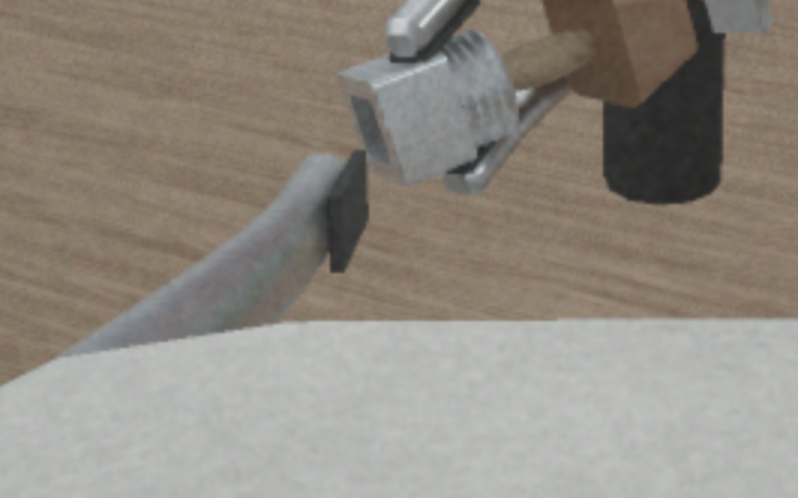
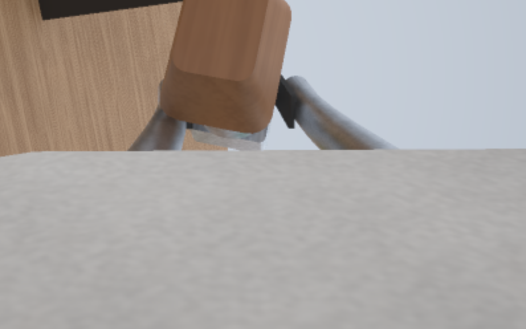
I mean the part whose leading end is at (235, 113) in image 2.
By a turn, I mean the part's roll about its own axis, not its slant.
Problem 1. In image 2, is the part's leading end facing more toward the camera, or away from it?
Away
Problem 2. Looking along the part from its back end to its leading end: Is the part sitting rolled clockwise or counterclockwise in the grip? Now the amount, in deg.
Clockwise, 14°
